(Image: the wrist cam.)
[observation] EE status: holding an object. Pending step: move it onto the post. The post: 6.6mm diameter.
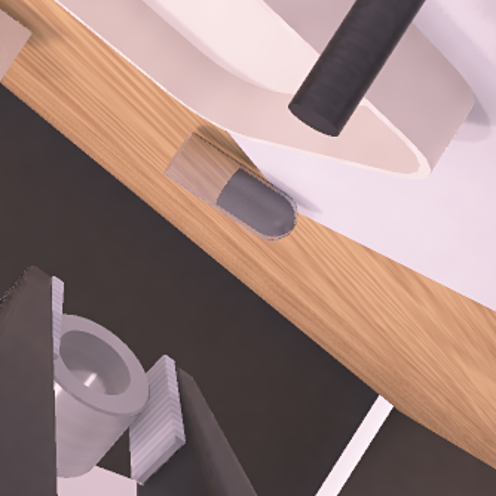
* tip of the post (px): [313, 120]
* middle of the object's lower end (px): [94, 361]
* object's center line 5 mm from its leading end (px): [75, 386]
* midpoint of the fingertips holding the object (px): [96, 338]
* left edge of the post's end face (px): [288, 104]
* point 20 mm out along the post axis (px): [217, 268]
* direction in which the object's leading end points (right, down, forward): [0.52, -0.72, -0.46]
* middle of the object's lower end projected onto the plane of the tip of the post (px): [250, 122]
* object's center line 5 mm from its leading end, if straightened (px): [73, 394]
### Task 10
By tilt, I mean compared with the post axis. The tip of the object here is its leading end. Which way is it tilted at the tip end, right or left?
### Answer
right
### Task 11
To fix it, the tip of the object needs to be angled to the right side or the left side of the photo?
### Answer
It needs to be angled to the left side.
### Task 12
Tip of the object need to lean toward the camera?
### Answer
No
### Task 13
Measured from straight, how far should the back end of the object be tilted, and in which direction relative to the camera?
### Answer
29°, toward the camera
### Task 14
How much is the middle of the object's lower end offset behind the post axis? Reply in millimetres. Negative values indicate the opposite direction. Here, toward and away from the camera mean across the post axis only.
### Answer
17
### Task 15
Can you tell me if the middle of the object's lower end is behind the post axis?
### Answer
yes
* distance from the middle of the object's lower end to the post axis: 19 mm
